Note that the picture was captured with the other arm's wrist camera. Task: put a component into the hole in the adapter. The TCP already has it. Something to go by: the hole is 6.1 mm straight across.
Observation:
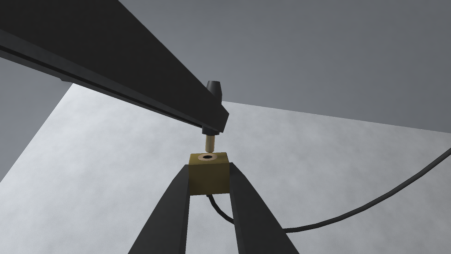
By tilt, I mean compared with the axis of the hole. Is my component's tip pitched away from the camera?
No.
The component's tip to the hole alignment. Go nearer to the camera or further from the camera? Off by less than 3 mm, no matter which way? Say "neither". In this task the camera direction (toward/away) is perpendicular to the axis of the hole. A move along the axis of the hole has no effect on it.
neither
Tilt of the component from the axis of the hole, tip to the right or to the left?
left
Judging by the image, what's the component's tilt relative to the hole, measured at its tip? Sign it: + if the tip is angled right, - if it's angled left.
-6°
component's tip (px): [209, 152]
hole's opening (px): [207, 157]
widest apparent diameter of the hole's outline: 10 px
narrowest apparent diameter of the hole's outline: 4 px
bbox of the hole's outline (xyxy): [202, 155, 212, 158]
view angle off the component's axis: 76°
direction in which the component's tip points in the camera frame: [-0.07, 0.99, 0.12]
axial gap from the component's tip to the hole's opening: 3.4 mm
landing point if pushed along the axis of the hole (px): [209, 157]
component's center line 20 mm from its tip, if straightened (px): [208, 119]
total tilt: 8°
